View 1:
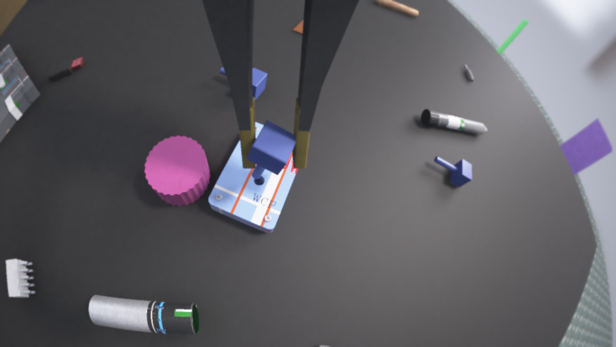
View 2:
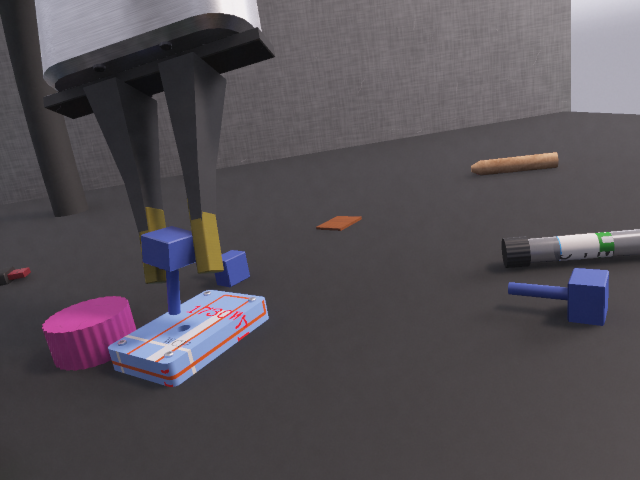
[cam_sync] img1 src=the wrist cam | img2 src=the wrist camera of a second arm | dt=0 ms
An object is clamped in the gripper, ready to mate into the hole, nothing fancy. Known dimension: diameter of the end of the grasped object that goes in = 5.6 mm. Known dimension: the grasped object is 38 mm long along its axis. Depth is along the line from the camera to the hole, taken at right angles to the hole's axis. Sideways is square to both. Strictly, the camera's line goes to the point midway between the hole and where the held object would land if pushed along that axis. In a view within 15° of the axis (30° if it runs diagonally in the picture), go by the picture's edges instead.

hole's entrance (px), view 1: (259, 180)
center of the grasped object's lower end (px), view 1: (256, 174)
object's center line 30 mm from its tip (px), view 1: (271, 149)
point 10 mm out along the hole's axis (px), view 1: (260, 173)
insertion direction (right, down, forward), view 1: [-0.23, 0.42, 0.88]
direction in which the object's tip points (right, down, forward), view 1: [-0.42, 0.41, 0.81]
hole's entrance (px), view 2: (183, 328)
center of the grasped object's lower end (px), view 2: (174, 312)
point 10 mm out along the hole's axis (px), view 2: (178, 308)
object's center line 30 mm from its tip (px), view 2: (171, 251)
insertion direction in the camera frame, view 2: [0.15, 0.94, 0.29]
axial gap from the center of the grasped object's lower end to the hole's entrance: 8 mm
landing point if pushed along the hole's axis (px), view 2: (178, 328)
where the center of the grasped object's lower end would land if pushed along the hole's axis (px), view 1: (255, 180)

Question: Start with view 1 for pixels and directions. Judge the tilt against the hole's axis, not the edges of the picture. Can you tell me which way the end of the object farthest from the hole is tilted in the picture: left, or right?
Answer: Right

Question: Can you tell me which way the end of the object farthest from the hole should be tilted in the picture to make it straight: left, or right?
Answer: Left

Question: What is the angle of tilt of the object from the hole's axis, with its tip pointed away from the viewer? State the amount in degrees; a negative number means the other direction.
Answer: -2

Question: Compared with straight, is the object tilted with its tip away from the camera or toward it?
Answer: It's tilted with its tip toward the camera.

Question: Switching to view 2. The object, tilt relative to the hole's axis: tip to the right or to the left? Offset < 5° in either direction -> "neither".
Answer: left
